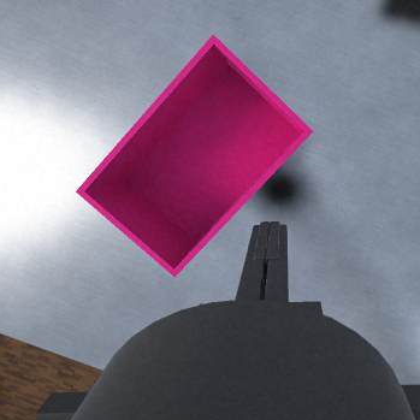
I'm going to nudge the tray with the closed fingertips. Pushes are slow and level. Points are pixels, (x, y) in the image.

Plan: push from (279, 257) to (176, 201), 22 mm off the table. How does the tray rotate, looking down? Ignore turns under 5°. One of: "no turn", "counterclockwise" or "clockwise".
clockwise
